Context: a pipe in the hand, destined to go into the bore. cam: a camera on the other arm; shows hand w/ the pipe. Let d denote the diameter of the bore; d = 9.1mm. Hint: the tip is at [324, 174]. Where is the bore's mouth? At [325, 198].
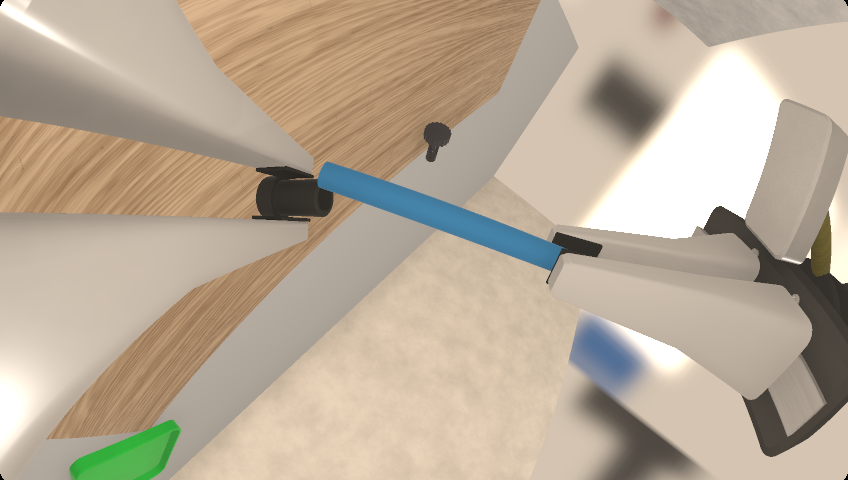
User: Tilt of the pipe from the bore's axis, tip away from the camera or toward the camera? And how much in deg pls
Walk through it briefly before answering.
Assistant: If it were straight, the pipe would be seen about 60° from end-on
It's seen about 69° from end-on
Its tail end leans 69 - 60 = 9° away from the camera, so its tip points toward the camera
=> toward, 9°
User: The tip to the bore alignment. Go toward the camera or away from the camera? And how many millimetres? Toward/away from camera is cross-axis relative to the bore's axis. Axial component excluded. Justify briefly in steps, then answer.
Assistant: Tip at [324, 174], bore at [325, 198]
Gap along the axis ≈ 4.5 mm
Pushed straight in, it lands at [311, 175]
Its miss has a component of 14.3 px toward the camera
Scale that way ≈ 1.65 px/mm
Offset = 14.3 / 1.65 = 8.7 mm
=> away, 8.7 mm
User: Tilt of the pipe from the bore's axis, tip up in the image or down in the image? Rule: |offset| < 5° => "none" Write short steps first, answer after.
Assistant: Tip at [324, 174]
50 mm back along its center line: [489, 233]
If it were straight, that would be at [504, 178]
The difference has a component of 57.1 px down in the image
At about 3.76 px/mm, that's 57.1 / 3.76 = 15.2 mm
Its tail end leans asin(15.2 / 50) = 18° that way, so its tip points up in the image
=> up
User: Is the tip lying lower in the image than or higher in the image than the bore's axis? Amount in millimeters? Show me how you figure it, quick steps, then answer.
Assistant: Tip at [324, 174], bore at [325, 198]
Gap along the axis ≈ 4.5 mm
Pushed straight in, it lands at [311, 175]
Its miss has a component of 23.1 px up in the image
Scale that way ≈ 3.24 px/mm
Offset = 23.1 / 3.24 = 7.1 mm
=> higher, 7.1 mm
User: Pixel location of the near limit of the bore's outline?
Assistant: [318, 198]
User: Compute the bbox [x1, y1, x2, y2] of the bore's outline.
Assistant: [318, 183, 331, 212]
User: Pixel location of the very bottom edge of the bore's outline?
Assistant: [325, 212]
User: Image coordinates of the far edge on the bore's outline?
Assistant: [331, 197]
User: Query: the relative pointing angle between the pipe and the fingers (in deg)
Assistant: 8°
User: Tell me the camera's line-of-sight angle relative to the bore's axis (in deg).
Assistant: 60°
